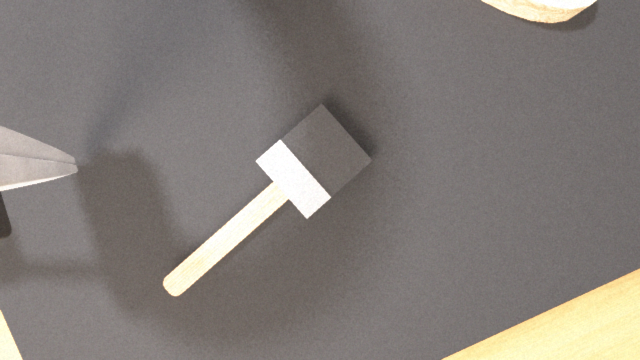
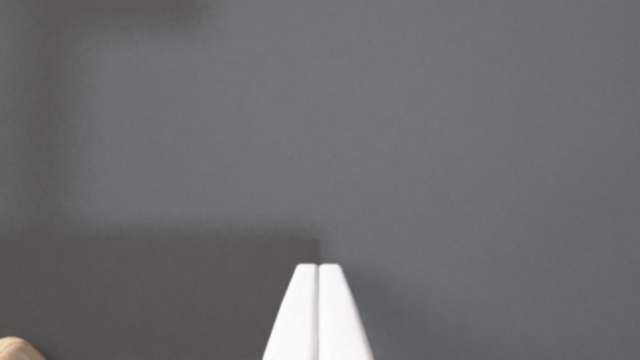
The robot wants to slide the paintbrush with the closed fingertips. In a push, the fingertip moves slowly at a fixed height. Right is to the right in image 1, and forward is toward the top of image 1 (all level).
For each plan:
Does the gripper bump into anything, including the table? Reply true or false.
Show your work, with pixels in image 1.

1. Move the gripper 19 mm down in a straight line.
Path of the gripper's tip: (70, 166) to (83, 167)
Height above the table: 14 mm to -5 mm
After 15 mm, a finger hits the table at (82, 160).
Answer: true
